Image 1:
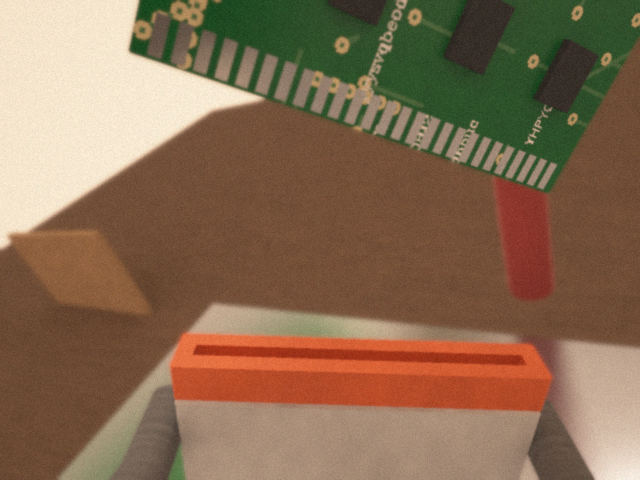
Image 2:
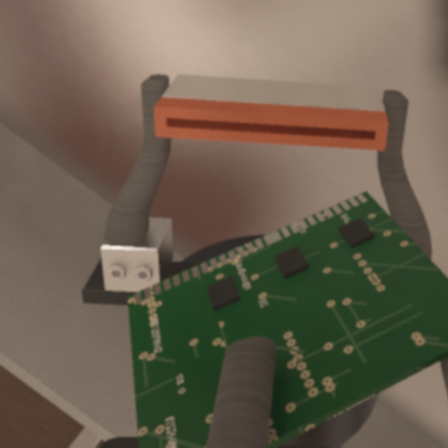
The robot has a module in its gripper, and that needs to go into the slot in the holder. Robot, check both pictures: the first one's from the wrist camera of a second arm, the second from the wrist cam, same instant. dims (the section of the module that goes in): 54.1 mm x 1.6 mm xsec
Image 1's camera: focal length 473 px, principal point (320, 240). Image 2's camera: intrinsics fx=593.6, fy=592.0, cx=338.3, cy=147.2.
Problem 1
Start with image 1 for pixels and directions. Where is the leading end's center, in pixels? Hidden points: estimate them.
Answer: (382, 137)
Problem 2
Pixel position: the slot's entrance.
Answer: (359, 355)
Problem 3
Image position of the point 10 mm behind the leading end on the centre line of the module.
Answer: (420, 47)
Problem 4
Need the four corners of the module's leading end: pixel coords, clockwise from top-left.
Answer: (136, 53), (536, 188), (544, 193), (136, 55)
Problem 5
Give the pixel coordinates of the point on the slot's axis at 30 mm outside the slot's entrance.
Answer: (373, 184)
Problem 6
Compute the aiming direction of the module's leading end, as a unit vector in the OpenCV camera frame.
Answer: [-0.35, 0.87, 0.35]
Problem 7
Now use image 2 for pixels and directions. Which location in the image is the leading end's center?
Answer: (253, 243)
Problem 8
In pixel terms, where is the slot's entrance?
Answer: (271, 129)
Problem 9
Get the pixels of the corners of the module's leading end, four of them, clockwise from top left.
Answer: (130, 294), (363, 191), (364, 197), (133, 299)
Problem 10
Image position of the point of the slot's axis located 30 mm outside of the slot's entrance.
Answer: (261, 183)
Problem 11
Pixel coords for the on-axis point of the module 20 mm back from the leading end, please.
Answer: (278, 297)
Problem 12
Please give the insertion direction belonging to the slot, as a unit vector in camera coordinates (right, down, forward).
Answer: [-0.02, -0.43, 0.90]
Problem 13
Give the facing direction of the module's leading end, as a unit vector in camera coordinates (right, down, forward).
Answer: [-0.35, -0.36, 0.87]
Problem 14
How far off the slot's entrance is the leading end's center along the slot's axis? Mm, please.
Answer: 39.0 mm
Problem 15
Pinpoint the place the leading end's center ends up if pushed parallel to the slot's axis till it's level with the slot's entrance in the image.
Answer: (268, 161)
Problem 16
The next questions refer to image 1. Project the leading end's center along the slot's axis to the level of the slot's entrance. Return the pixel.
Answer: (359, 397)
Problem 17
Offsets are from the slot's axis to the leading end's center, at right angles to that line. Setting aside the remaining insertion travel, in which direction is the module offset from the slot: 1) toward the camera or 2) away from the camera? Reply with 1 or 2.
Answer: 1
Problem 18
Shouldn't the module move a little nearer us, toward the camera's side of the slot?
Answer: No
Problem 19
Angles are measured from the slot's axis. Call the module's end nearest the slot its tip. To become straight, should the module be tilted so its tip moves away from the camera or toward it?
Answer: It should be tilted so its tip moves away from the camera.
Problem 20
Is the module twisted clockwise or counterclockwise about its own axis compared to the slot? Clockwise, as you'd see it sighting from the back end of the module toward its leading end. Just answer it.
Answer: Counterclockwise
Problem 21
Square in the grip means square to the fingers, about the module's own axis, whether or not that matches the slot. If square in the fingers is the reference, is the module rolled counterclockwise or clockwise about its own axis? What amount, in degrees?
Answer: Counterclockwise, 18°
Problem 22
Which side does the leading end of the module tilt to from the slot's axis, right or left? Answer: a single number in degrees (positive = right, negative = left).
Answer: -18
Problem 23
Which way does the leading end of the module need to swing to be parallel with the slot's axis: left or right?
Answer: Right
